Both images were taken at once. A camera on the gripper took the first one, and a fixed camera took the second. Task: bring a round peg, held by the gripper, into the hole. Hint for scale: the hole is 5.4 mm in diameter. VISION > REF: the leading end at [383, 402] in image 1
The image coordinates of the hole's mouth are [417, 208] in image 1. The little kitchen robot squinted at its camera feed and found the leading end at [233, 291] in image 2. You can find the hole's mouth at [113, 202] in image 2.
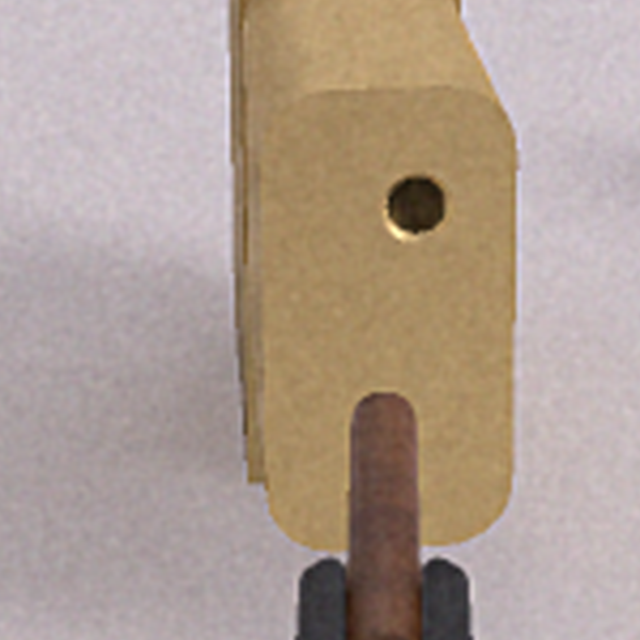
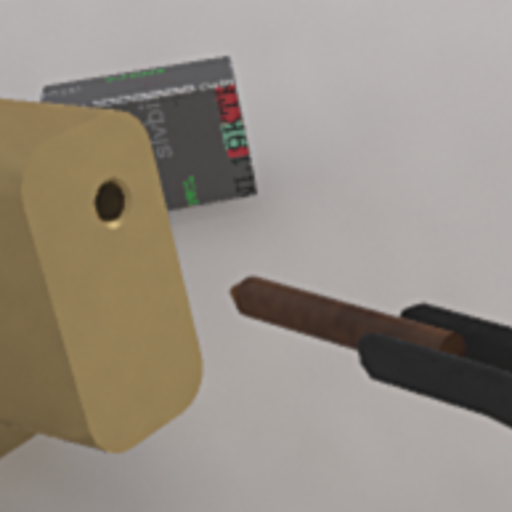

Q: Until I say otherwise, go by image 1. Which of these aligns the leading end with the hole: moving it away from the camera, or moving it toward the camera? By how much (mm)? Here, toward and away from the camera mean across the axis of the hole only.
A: Toward, 5.3 mm
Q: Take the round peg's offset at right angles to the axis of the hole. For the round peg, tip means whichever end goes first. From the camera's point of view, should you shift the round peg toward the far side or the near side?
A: The near side
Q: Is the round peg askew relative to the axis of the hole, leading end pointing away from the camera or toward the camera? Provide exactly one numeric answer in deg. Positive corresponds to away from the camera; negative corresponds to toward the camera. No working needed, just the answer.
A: 0
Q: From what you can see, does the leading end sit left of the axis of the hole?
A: Yes
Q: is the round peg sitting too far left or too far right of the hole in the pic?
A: too far left
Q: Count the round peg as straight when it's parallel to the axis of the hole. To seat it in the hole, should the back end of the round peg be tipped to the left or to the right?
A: right
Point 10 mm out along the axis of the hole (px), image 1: [431, 251]
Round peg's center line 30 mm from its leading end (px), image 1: [383, 624]
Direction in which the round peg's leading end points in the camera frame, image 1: [0.00, -0.27, 0.96]
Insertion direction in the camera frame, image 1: [-0.10, -0.24, 0.97]
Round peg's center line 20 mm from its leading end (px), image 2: [352, 326]
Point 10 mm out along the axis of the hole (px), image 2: [168, 211]
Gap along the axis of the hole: 23.8 mm
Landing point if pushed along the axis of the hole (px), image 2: [96, 266]
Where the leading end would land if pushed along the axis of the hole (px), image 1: [357, 281]
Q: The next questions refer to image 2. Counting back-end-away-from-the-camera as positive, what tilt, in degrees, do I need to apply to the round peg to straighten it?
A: 4 degrees
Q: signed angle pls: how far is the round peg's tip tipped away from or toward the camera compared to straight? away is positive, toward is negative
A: +4°
